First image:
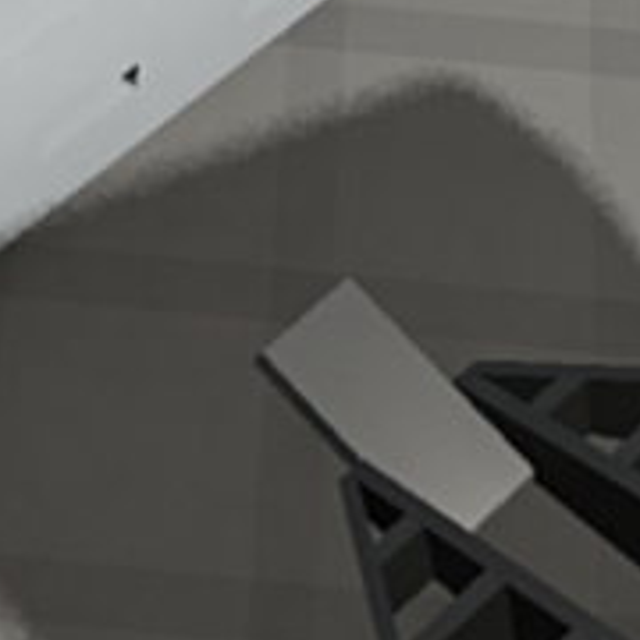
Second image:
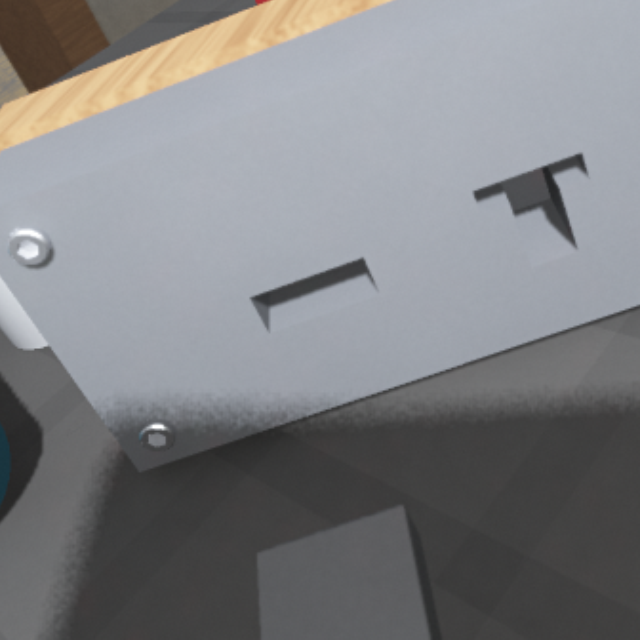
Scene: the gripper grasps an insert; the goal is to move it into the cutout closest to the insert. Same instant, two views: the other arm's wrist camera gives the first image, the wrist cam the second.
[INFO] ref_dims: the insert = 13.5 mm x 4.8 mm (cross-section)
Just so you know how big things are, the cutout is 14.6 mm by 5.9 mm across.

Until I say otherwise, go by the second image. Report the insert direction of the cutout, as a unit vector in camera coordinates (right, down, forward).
[-0.07, -0.49, 0.87]

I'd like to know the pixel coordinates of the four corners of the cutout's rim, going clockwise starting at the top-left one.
[249, 297], [363, 257], [380, 294], [269, 333]

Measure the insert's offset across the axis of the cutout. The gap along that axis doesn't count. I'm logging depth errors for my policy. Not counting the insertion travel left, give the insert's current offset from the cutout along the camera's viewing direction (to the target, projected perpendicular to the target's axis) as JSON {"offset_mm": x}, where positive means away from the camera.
{"offset_mm": 0.9}

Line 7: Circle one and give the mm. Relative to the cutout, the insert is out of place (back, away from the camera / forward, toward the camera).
Back, away from the camera, 0.9 mm

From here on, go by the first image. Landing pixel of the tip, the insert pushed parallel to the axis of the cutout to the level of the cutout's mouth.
[93, 113]

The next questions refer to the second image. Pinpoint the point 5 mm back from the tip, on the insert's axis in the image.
[345, 591]

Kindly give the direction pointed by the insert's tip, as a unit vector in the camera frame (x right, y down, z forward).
[-0.13, -0.58, 0.80]

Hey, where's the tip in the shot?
[338, 538]

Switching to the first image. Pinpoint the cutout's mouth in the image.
[90, 111]

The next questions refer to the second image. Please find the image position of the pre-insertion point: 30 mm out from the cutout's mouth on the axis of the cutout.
[326, 491]

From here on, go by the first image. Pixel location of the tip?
[298, 317]

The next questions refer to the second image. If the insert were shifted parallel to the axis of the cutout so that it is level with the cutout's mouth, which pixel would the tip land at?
[322, 301]

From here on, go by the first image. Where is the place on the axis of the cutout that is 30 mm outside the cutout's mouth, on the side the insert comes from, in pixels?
[268, 288]

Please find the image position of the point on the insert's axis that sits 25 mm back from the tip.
[457, 486]

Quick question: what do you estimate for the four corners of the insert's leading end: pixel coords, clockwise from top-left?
[261, 346], [341, 278], [334, 289], [255, 357]

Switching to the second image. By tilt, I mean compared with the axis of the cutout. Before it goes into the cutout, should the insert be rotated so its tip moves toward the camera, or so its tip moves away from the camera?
It should be rotated so its tip moves away from the camera.

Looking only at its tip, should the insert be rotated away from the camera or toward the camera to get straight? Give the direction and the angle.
Away from the camera, 7°

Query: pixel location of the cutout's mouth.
[315, 296]
